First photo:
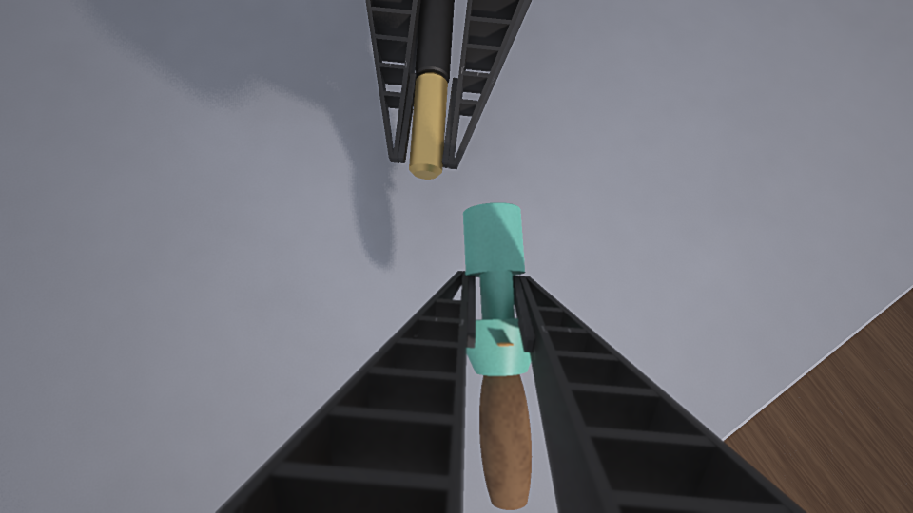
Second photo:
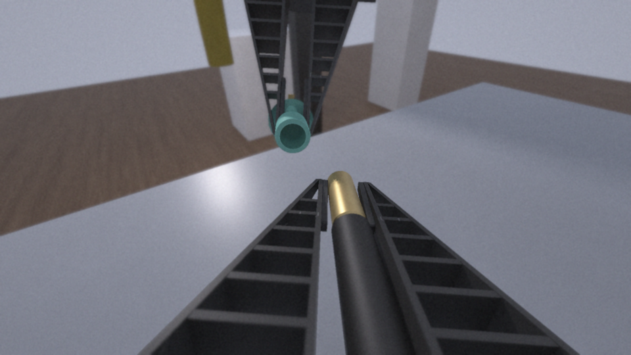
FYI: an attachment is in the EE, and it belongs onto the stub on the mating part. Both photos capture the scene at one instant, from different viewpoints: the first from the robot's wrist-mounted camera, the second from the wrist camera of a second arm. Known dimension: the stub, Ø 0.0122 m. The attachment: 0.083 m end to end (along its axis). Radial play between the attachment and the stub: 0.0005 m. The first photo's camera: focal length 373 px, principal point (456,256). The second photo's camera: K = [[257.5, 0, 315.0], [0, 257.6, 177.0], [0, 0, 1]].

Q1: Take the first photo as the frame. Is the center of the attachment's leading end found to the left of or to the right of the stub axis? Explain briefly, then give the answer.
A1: Leading end at (491,211), stub at (425,175)
Gap along the axis ≈ 16.8 mm
Pushed straight on, it lands at (493,160)
Its miss has a component of 67.0 px to the right
Scale that way ≈ 2.94 px/mm
Offset = 67.0 / 2.94 = 22.8 mm
Answer: Right

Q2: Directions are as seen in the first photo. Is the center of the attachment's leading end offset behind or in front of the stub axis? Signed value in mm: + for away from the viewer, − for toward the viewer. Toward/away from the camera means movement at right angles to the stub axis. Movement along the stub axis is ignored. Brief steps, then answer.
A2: The first photo: leading end at (491,211), stub at (425,175)
The second photo: leading end at (292,136), stub at (339,181)
Let g be the gap along the axis, d the offset away from the first photo's camera, and s the offset to the right in the first photo
s ≈ 22.8 mm
In the first photo it looks 9.1 mm out along the axis: 0.93 g + 0.36 d - 0.03 s = 9.1
In the second photo it looks 27.1 mm out along the axis: 0.44 g - 0.87 d + 0.24 s = 27.1
Solving: g = 16.8 mm, d = -16.3 mm
Answer: -16.3
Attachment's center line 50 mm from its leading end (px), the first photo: (501,377)
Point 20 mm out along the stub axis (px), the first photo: (421,228)
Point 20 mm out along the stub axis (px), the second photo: (335,165)
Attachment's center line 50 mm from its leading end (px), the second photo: (290,116)
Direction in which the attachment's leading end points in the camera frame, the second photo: [0.11, 0.42, -0.90]
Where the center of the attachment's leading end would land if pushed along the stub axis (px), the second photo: (290,146)
